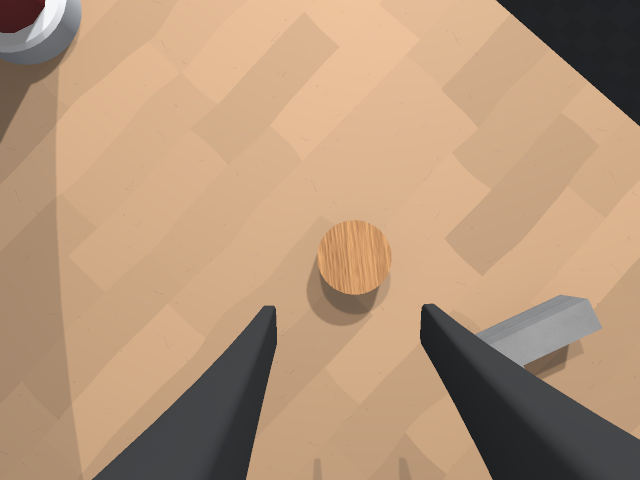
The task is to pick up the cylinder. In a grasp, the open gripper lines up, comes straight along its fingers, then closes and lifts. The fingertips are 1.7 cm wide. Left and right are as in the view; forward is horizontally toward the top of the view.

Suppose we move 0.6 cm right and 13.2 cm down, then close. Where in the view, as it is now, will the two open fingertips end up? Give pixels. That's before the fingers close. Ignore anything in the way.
(307, 291) and (378, 290)

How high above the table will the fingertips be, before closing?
1.2 cm

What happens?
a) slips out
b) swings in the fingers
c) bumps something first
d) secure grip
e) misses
c

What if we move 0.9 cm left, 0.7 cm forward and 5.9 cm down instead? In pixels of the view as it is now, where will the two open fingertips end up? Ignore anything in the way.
(274, 290) and (373, 289)

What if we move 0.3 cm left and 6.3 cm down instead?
(286, 302) and (383, 301)

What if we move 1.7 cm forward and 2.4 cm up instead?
(267, 283) and (441, 281)

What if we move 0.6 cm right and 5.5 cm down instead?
(301, 304) and (402, 303)
